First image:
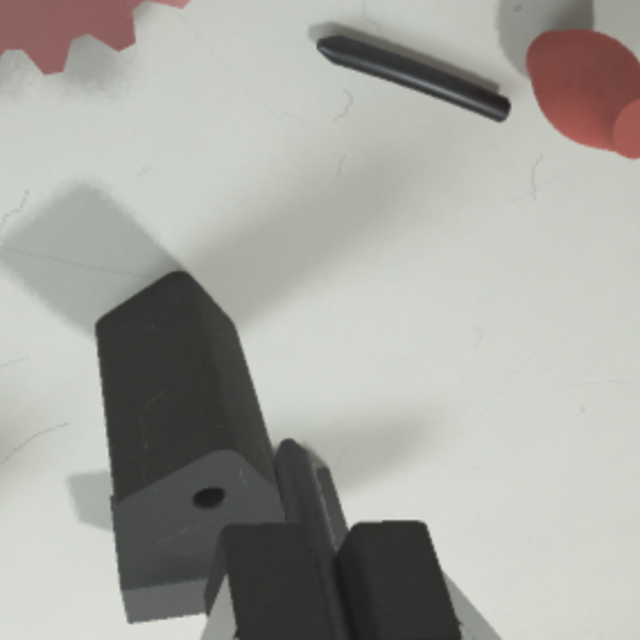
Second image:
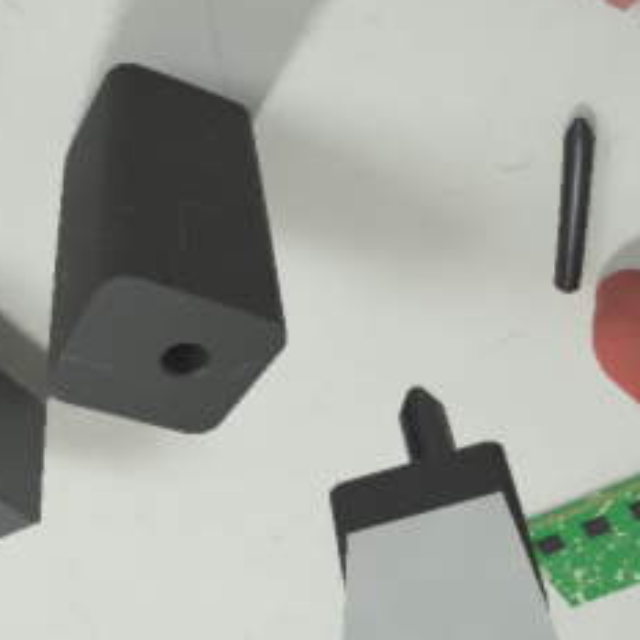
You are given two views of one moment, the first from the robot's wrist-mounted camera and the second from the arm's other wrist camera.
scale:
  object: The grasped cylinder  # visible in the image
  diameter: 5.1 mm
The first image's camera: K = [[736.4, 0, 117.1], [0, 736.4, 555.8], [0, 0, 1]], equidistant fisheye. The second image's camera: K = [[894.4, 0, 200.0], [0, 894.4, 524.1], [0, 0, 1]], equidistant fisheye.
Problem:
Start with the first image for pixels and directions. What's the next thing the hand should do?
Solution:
Move the grasped cylinder 12.7 mm left and 21.1 mm to the far side. Then push it straight in.
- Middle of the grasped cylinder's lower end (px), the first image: (287, 443)
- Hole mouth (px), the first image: (210, 498)
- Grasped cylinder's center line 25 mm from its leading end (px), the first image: (329, 614)
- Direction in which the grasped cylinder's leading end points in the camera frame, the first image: [-0.06, -0.83, 0.55]
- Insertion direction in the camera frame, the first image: [-0.09, -0.84, 0.53]
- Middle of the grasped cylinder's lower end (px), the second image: (416, 392)
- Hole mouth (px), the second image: (185, 360)
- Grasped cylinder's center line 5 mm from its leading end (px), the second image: (425, 428)
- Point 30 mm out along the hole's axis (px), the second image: (199, 597)
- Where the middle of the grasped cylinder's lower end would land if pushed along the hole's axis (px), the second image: (399, 328)
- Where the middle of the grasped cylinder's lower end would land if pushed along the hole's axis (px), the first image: (271, 391)
